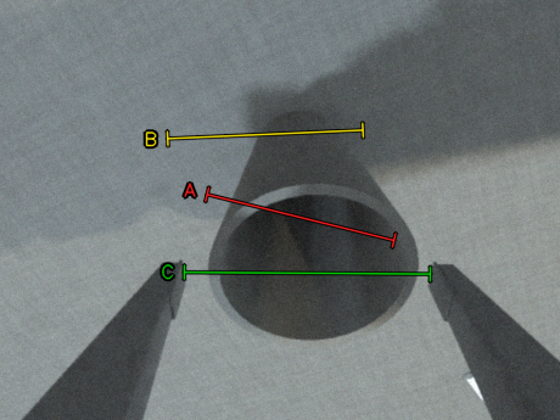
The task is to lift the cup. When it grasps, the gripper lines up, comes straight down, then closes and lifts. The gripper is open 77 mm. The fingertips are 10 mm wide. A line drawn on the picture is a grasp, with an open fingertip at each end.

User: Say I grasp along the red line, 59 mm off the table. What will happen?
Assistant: It's held firmly, and lifts cleanly.
